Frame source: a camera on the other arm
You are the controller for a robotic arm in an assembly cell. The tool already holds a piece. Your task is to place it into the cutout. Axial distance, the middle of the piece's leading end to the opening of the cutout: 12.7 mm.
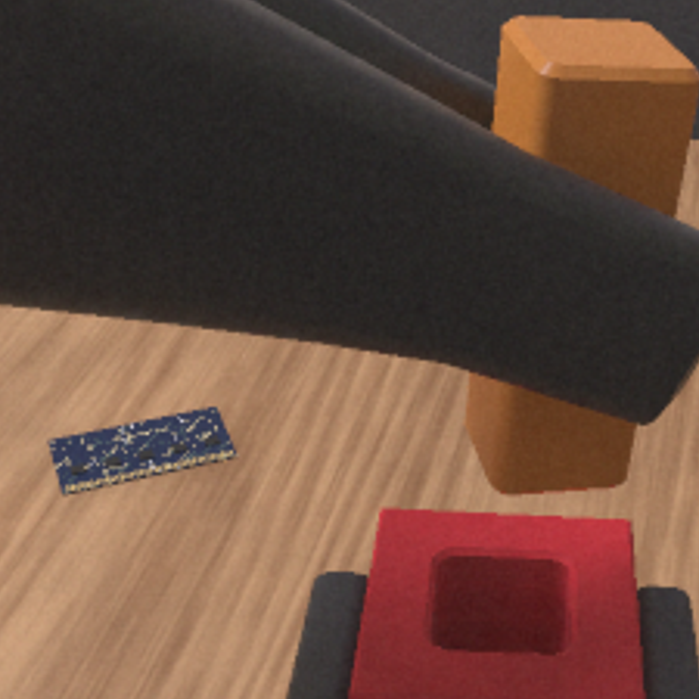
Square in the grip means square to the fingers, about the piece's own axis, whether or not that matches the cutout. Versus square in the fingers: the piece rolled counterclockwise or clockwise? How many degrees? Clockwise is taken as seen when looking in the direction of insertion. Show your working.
Across its tip, its midline runs from [484, 459] to [601, 452]
Square in the fingers, that would run from [486, 464] to [599, 448]
So it's rolled about 7° clockwise
Final answer: clockwise, 7 degrees
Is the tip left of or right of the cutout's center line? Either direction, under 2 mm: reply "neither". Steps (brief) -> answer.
Tip at [543, 456], cutout at [502, 598]
Gap along the axis ≈ 12.7 mm
Pushed straight in, it lands at [535, 576]
Its miss has a component of 31.3 px right
Scale that way ≈ 12.05 px/mm
Offset = 31.3 / 12.05 = 2.6 mm
Final answer: right
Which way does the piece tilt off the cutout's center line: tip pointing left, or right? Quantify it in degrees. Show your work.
Tip at [543, 456]
30 mm back along its center line: [597, 70]
If it were straight, that would be at [570, 78]
The difference has a component of 27.3 px right
At about 15.72 px/mm, that's 27.3 / 15.72 = 1.7 mm
Its back end leans asin(1.7 / 30) = 3° that way, so its tip points left
Final answer: left, 3 degrees
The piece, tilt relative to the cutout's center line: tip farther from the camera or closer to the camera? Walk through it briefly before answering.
If it were straight, the piece would be seen about 53° from end-on
It's seen about 56° from end-on
Its back end leans 56 - 53 = 3° farther from the camera, so its tip points closer to the camera
Final answer: closer
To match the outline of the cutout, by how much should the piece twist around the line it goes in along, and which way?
Clockwise, 16°.
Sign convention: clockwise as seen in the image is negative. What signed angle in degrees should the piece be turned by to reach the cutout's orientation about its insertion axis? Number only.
-16
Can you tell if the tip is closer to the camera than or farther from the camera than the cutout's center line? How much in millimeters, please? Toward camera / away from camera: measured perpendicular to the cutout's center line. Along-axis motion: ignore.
farther, 2.9 mm
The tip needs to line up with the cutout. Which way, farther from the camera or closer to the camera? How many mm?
closer, 2.9 mm
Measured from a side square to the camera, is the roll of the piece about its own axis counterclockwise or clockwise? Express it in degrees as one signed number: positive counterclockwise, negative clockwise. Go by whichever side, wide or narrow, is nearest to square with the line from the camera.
+20
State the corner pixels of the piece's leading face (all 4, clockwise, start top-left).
[469, 425], [584, 419], [621, 487], [499, 496]
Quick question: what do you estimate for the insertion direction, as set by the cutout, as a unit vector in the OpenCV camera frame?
[-0.06, 0.77, 0.63]
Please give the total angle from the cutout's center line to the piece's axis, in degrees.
5 degrees
